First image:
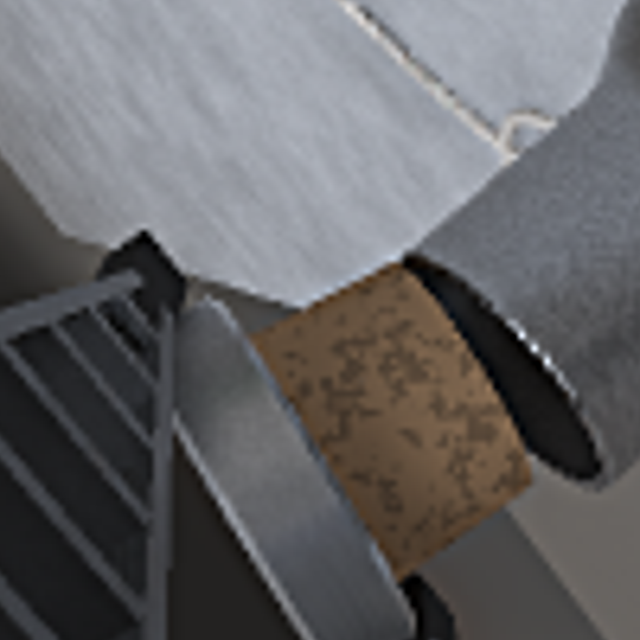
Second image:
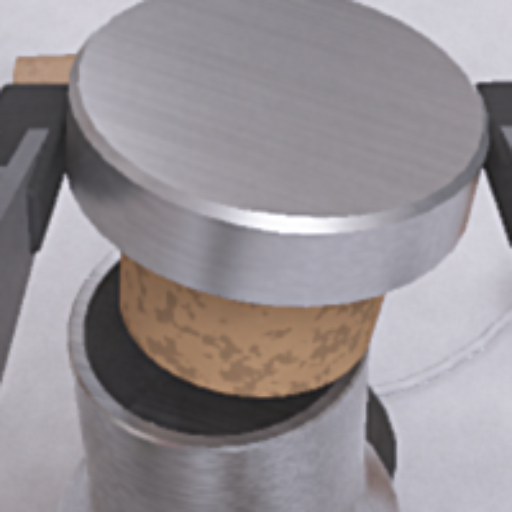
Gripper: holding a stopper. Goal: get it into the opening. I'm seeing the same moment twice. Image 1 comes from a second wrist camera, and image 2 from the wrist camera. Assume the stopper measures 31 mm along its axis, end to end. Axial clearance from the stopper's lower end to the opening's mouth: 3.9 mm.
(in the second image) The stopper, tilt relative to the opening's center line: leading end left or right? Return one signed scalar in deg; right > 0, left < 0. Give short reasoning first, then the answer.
Leading end at [248, 301]
30 mm back along its center line: [281, 99]
If it were straight, that would be at [244, 120]
The difference has a component of 38.3 px right
At about 9.25 px/mm, that's 38.3 / 9.25 = 4.1 mm
Its back end leans asin(4.1 / 30) = 8° that way, so its leading end points left
Final answer: -8
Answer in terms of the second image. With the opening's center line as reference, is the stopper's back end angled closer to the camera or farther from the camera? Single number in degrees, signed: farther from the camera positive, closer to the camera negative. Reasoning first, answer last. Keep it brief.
If it were straight, the stopper would be seen about 40° from end-on
It's seen about 48° from end-on
Its back end leans 48 - 40 = 8° farther from the camera, so its leading end points closer to the camera
Final answer: +8
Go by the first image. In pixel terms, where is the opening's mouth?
[501, 376]
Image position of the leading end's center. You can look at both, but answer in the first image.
[460, 375]
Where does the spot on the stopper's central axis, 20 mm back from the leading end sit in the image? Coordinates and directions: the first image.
[314, 464]
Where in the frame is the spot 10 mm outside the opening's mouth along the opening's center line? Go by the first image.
[439, 431]
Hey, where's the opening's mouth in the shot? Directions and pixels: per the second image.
[219, 322]
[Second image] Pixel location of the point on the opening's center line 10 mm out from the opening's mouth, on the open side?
[217, 268]
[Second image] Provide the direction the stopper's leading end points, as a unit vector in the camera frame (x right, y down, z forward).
[-0.14, 0.81, 0.57]
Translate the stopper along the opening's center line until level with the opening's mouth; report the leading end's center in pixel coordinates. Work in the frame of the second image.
[249, 322]
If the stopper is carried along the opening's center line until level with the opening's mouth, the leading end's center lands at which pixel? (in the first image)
[484, 353]
